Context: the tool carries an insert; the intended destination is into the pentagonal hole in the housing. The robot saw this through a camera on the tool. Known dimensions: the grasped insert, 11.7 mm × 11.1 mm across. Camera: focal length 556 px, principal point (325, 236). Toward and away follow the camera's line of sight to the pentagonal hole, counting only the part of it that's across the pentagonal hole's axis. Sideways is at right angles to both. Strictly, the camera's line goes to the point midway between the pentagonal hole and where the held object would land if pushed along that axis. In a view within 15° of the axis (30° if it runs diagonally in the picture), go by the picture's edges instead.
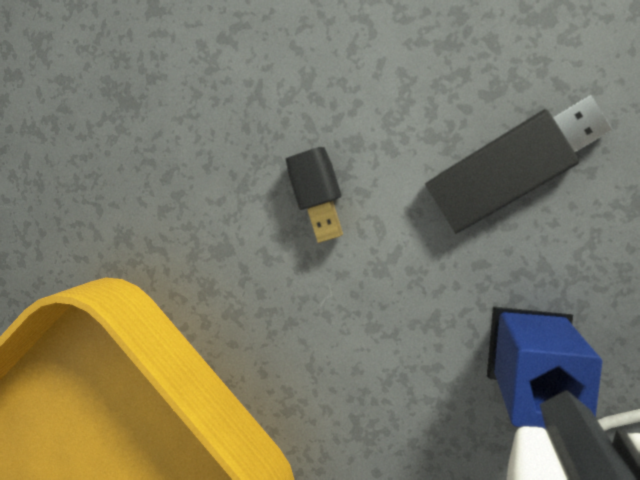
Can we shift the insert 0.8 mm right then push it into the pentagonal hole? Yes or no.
Yes. It's already straight, so go ahead.
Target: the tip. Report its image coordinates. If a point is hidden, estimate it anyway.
(563, 412)
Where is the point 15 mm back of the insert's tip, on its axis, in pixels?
(580, 444)
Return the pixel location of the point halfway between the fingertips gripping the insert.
(579, 448)
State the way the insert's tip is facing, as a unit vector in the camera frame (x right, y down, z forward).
[0.17, -0.15, 0.97]
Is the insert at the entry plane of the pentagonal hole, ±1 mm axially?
No
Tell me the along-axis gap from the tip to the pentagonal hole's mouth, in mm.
10.9
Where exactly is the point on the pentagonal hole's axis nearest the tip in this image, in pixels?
(566, 411)
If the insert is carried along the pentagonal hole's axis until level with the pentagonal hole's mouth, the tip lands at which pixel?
(552, 393)
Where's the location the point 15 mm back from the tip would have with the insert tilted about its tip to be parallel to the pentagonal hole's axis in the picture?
(580, 444)
